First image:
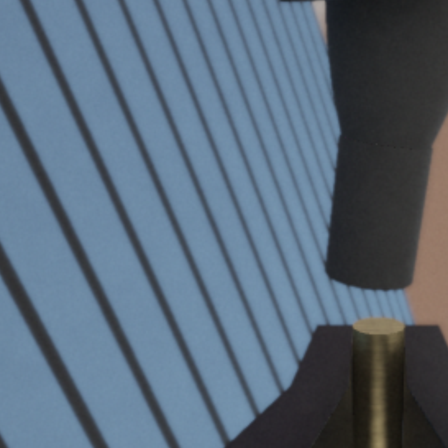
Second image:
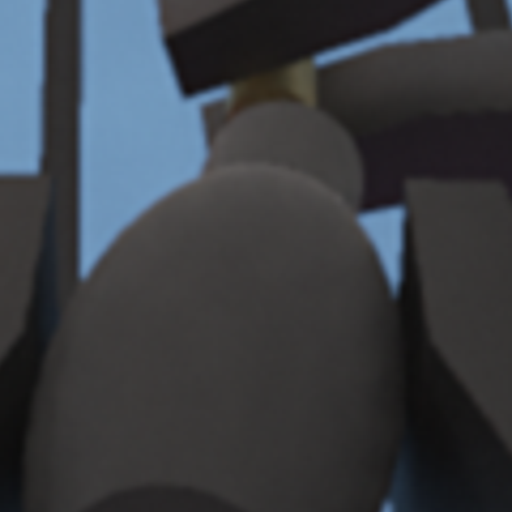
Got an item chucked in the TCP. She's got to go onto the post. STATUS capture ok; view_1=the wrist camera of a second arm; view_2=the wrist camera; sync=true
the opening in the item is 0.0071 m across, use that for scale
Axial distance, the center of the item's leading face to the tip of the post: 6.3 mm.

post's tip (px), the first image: (378, 325)
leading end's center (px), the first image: (368, 278)
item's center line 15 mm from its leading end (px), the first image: (385, 149)
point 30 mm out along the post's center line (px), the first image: (381, 64)
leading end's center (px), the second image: (283, 177)
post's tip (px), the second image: (269, 130)
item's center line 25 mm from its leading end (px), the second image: (250, 300)
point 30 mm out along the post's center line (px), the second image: (256, 320)
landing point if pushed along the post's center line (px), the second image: (285, 143)
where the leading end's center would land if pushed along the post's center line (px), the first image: (368, 327)
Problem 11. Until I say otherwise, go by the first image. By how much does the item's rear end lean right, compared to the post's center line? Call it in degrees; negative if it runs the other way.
7
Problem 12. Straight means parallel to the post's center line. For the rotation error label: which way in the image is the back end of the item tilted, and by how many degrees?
Right, 7°
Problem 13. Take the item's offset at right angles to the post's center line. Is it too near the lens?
Yes
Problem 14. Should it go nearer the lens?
No
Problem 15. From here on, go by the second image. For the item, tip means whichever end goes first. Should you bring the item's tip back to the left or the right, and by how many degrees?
The left, 4°
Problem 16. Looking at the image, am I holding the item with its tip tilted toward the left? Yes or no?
No
